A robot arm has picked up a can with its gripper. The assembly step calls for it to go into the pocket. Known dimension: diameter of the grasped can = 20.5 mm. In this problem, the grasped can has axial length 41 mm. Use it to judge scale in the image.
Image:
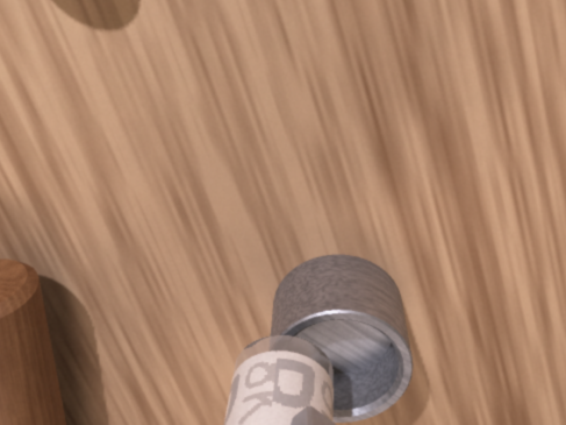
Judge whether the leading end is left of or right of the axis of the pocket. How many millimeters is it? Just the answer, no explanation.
Left, 12 mm
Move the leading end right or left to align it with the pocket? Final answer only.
Right
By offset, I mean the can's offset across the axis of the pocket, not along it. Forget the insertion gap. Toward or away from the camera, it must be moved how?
Away from the camera
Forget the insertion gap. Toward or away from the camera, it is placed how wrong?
Too much toward the camera
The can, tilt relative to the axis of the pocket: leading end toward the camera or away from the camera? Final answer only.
Toward
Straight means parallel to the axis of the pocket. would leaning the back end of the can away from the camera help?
no
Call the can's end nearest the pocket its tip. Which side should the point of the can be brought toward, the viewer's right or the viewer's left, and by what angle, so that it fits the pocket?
The viewer's left, 2°
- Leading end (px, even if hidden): (284, 365)
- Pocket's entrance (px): (340, 369)
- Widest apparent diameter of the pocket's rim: 118 px
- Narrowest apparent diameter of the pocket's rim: 90 px
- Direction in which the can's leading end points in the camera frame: [0.04, -0.39, 0.92]
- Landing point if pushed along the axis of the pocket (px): (284, 357)
